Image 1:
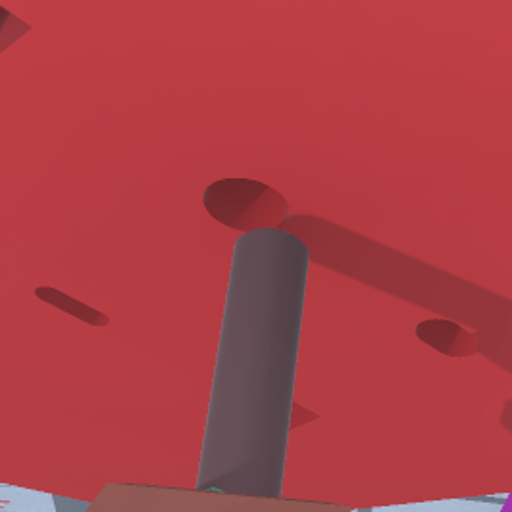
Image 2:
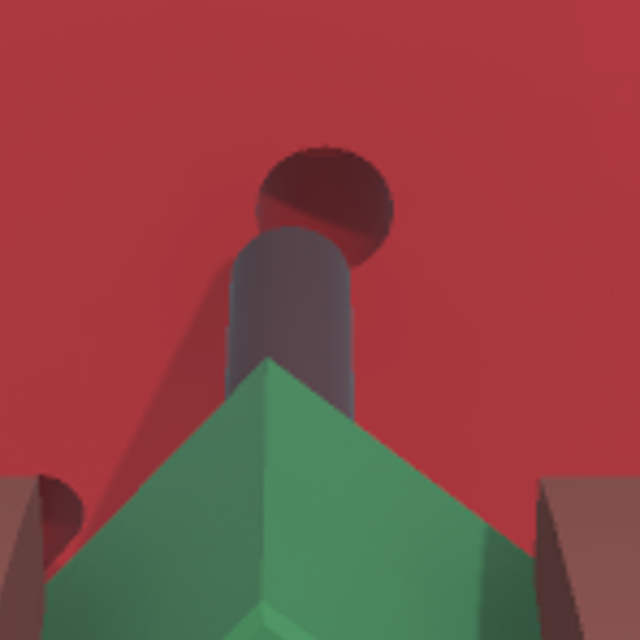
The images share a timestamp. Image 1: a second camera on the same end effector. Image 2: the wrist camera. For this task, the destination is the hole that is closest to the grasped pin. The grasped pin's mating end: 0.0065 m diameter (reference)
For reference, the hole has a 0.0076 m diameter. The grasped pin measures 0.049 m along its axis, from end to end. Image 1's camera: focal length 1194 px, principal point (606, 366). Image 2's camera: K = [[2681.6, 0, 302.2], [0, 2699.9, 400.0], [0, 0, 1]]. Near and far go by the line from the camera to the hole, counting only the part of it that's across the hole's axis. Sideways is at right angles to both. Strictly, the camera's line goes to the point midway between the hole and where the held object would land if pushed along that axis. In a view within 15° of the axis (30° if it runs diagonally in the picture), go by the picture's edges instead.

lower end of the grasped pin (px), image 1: (272, 247)
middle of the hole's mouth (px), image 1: (246, 206)
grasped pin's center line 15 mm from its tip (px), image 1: (252, 391)
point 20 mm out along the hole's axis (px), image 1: (206, 397)
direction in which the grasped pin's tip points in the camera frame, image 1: [-0.04, -0.85, 0.53]
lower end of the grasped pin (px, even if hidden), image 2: (290, 277)
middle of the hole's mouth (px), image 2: (324, 211)
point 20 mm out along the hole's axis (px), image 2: (327, 378)
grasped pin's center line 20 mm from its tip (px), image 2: (288, 469)
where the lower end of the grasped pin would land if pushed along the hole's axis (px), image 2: (290, 255)
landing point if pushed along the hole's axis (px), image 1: (277, 223)
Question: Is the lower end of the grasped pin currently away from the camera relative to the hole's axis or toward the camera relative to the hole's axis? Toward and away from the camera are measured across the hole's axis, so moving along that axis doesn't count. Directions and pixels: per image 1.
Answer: away
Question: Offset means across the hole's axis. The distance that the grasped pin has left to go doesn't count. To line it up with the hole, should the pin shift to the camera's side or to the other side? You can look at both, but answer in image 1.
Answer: the camera's side
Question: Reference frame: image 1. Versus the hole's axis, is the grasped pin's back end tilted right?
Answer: yes
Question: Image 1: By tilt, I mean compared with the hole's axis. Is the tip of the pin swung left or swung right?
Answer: It's swung left.
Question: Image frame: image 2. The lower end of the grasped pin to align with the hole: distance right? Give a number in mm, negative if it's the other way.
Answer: 1.9
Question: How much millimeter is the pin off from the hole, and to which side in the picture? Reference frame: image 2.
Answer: 1.9 mm to the left
